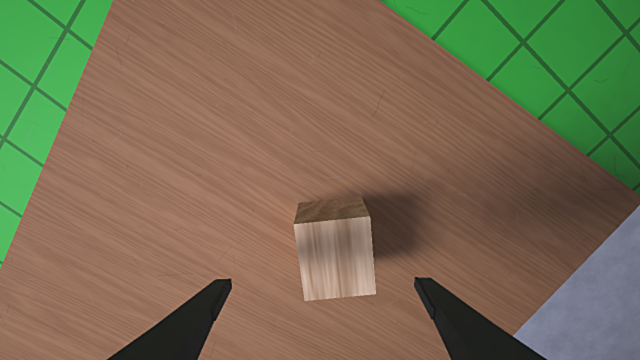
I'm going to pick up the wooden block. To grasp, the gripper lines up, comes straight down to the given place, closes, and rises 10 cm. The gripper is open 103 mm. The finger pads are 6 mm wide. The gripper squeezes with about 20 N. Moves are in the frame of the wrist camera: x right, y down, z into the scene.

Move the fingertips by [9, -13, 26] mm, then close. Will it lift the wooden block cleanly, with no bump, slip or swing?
Yes.

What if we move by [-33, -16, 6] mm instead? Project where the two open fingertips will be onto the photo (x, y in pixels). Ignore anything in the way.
[179, 251] and [353, 249]

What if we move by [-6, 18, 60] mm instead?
[247, 278] and [380, 276]
